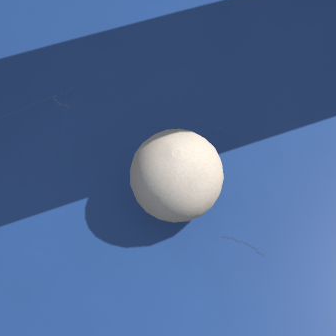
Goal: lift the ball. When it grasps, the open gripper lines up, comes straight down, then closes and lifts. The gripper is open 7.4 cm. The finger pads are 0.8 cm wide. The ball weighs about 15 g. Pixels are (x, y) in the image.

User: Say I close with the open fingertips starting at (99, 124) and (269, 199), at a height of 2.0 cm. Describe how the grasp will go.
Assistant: It's held firmly, and lifts cleanly.
